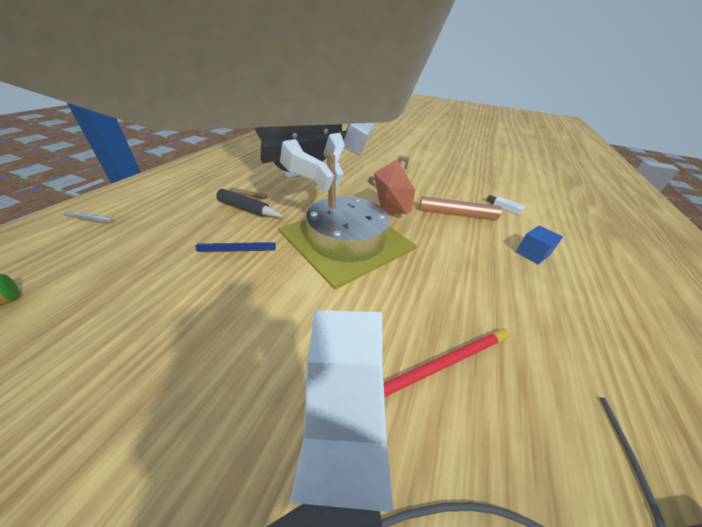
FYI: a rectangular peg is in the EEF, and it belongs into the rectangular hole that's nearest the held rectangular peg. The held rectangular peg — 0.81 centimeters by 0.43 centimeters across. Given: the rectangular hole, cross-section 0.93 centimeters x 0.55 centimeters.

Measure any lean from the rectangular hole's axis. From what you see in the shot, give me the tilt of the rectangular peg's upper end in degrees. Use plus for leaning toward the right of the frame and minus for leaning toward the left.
-2°
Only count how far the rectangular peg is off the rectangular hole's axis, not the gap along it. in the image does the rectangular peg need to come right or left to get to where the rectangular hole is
left
